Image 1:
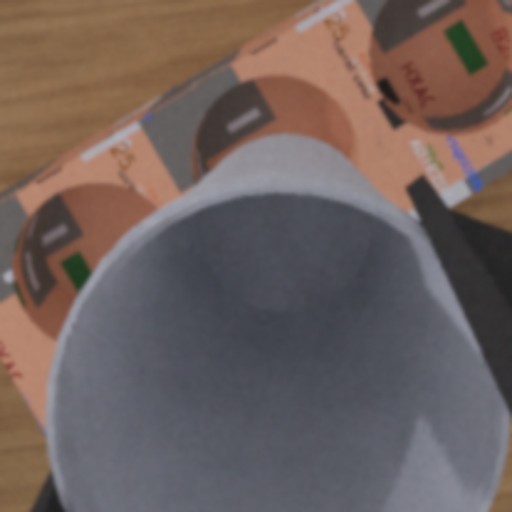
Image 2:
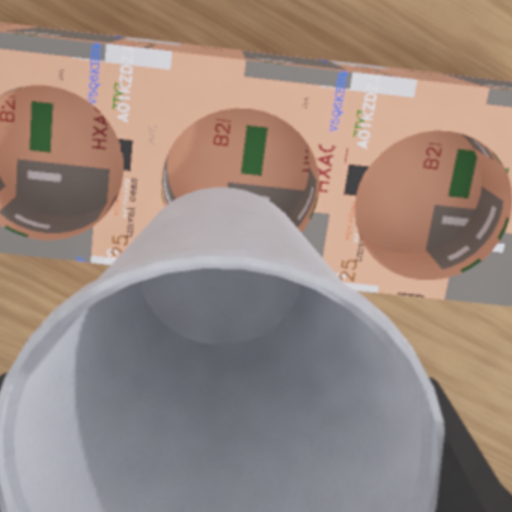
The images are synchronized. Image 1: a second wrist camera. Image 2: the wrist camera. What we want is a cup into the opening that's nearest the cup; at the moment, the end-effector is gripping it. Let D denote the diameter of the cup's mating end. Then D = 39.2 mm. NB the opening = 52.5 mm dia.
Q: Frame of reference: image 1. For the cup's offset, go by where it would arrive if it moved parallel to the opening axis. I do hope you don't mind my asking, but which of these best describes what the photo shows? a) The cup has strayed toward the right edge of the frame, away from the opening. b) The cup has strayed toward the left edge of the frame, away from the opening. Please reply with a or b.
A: a

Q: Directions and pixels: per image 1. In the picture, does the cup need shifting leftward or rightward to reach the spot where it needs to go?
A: It needs shifting leftward.

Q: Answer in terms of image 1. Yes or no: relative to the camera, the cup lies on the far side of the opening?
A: No

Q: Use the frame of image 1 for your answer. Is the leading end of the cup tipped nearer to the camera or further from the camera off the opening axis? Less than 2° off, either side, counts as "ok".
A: ok

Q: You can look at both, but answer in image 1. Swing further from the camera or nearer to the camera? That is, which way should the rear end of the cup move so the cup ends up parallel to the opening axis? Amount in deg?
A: 0.2° further
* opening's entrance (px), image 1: (275, 158)
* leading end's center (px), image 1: (286, 223)
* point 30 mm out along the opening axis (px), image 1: (271, 193)
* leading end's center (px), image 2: (220, 269)
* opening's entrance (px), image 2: (240, 186)
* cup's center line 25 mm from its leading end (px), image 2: (219, 328)
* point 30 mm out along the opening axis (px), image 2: (243, 218)
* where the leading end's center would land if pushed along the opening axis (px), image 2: (221, 189)
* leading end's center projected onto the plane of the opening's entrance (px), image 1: (289, 144)
